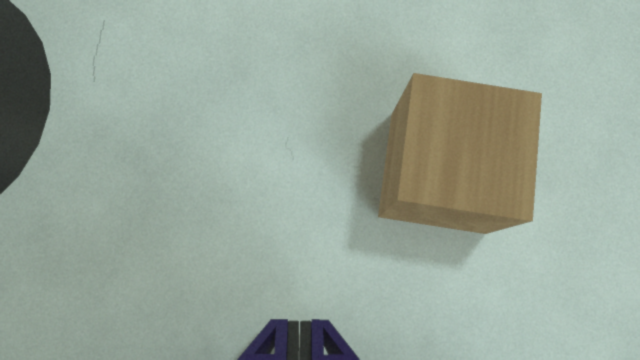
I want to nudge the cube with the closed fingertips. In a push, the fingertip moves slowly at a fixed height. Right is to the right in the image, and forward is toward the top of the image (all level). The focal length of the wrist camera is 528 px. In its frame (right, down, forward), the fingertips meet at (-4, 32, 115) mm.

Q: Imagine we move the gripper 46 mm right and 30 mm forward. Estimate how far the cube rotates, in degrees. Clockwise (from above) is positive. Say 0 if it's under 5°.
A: -27
